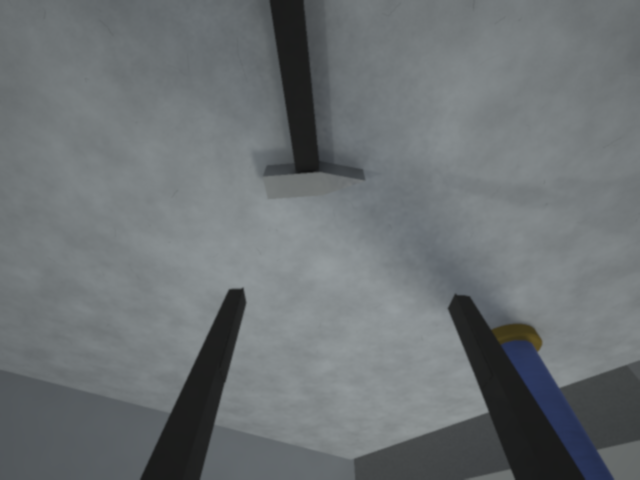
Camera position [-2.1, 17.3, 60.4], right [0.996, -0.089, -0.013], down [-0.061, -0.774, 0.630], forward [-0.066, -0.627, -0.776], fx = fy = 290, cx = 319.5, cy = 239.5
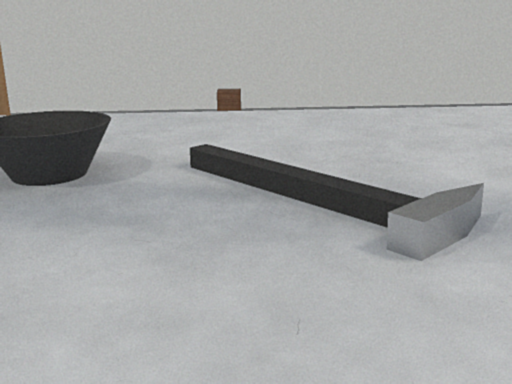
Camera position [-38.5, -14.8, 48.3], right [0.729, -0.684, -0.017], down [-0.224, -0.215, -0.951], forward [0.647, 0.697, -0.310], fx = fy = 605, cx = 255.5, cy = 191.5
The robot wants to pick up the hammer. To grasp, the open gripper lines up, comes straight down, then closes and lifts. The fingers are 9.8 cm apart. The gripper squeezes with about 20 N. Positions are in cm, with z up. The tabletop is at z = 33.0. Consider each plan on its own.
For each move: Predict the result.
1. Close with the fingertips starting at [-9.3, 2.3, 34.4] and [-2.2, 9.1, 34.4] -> It's held firmly, and lifts cleanly.
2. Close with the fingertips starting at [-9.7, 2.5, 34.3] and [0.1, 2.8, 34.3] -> It slips out as the fingers close.
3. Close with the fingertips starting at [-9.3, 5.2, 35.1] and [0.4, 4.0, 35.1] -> A finger hits the hammer on the way in.
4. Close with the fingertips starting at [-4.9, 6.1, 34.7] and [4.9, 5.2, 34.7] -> A finger hits the hammer on the way in.
